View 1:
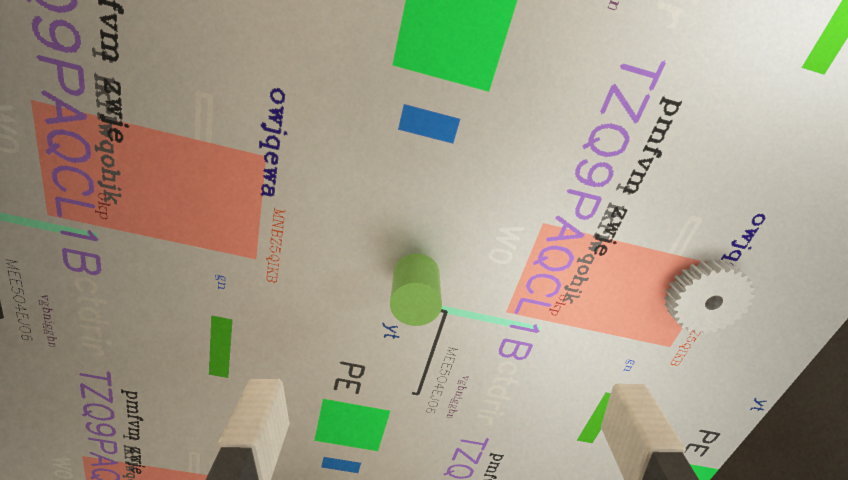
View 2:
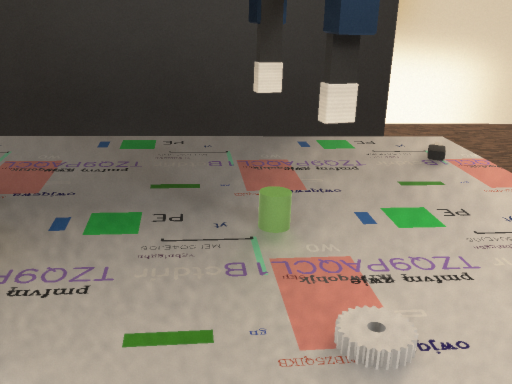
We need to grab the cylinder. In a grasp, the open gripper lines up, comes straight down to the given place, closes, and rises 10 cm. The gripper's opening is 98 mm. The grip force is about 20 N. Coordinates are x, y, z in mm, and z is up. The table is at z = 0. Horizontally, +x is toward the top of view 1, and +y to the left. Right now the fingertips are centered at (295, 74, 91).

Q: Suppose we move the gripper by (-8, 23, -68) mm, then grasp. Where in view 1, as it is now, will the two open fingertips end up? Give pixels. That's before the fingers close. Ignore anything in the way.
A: (280, 298) and (495, 301)

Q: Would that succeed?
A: Yes.
